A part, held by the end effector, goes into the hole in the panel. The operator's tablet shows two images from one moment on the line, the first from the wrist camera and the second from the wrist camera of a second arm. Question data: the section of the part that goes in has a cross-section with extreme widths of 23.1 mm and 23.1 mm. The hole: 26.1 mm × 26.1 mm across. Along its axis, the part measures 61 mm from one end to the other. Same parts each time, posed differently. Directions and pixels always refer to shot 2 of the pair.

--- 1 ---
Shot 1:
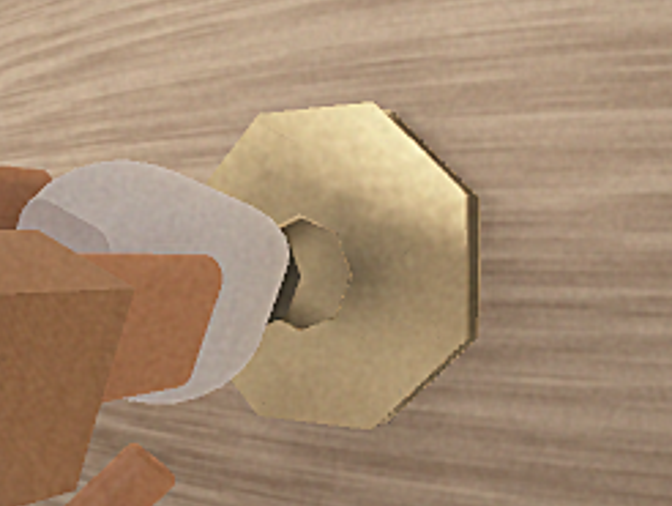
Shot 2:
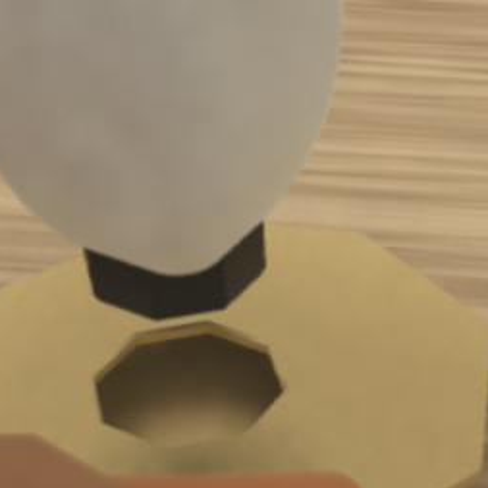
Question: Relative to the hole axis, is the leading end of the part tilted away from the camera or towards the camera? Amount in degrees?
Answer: 0.0°
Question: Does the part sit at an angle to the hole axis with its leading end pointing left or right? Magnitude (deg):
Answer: 0.0°
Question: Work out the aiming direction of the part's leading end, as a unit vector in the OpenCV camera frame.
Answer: [0.01, 0.72, 0.69]
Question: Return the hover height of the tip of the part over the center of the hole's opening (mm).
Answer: 19.5

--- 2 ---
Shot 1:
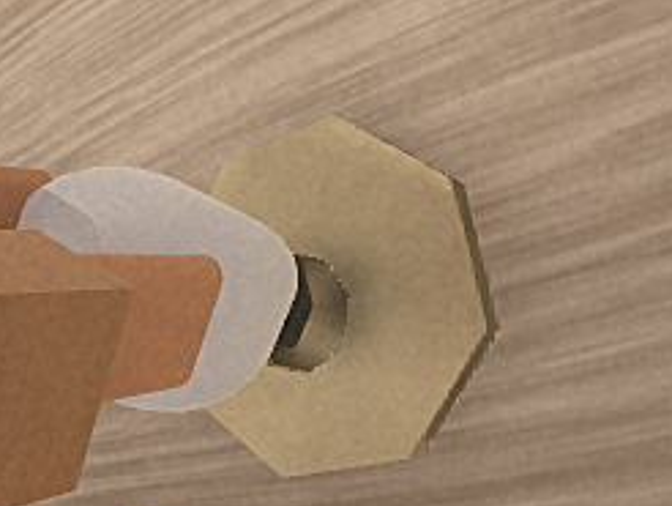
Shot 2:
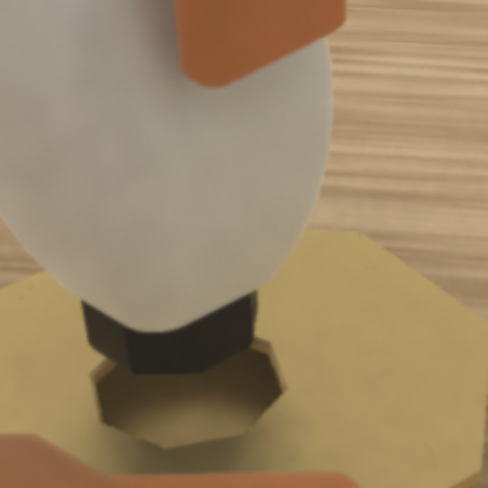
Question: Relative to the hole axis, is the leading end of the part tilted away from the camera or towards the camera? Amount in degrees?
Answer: 5.3° towards
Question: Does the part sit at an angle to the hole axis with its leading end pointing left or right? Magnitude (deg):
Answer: 0.5° right
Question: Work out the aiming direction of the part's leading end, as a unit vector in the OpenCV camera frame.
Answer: [0.03, 0.78, 0.62]
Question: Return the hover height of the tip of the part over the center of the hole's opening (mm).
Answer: 7.2
